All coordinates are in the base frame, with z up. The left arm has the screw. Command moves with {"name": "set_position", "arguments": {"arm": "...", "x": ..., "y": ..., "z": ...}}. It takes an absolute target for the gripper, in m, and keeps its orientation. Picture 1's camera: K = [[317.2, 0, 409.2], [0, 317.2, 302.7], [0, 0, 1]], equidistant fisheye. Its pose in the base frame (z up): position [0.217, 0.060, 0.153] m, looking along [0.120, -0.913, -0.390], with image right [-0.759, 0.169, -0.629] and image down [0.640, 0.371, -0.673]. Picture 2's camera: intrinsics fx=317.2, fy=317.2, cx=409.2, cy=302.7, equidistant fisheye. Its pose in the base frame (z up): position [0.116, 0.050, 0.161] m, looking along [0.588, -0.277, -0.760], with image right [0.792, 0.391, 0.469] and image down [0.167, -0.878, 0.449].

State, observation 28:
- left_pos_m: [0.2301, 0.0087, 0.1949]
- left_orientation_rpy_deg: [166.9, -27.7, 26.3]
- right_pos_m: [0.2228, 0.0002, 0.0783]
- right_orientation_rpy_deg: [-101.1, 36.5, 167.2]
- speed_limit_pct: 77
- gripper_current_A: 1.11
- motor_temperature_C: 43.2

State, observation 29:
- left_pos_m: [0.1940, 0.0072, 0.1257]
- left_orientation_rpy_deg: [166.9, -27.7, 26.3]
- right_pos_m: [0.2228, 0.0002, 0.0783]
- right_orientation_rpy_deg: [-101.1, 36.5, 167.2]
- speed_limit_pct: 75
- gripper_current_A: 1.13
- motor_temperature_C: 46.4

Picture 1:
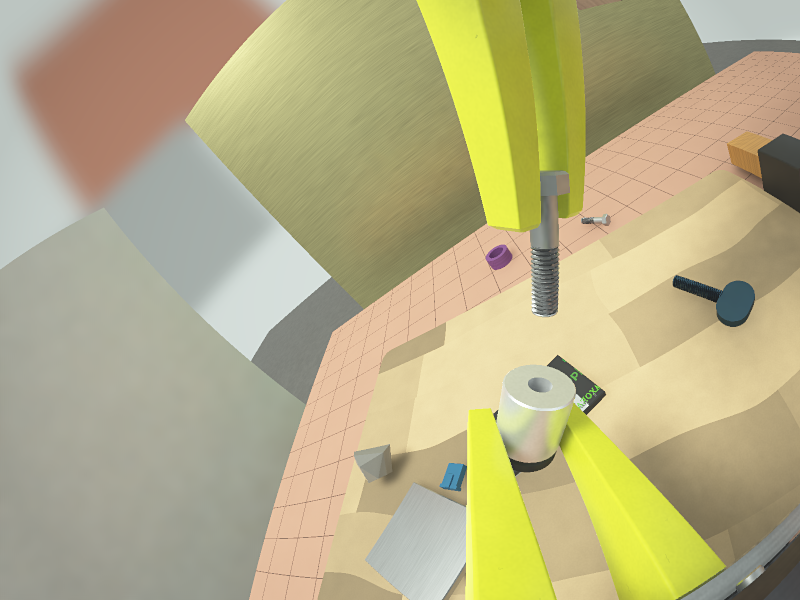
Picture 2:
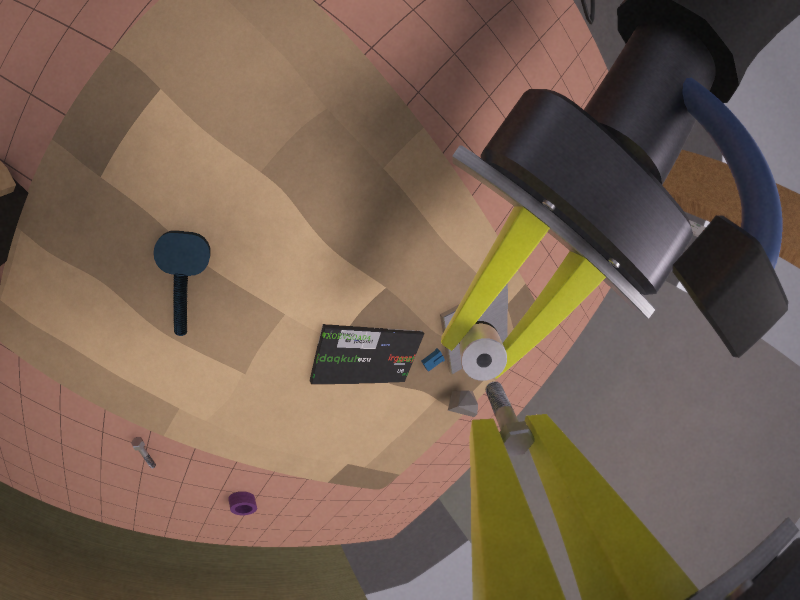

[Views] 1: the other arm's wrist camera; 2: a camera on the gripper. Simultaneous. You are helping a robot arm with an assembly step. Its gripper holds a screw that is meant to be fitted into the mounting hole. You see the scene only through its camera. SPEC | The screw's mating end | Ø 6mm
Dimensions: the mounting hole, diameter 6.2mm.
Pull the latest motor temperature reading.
46.4 C
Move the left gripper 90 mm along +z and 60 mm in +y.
{"name": "set_position", "arguments": {"arm": "left", "x": 0.1940, "y": 0.0672, "z": 0.2157}}
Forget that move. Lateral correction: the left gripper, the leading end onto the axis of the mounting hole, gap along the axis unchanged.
{"name": "set_position", "arguments": {"arm": "left", "x": 0.1925, "y": 0.0080, "z": 0.1246}}
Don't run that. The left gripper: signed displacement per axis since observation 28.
[-0.0361, -0.0015, -0.0692]
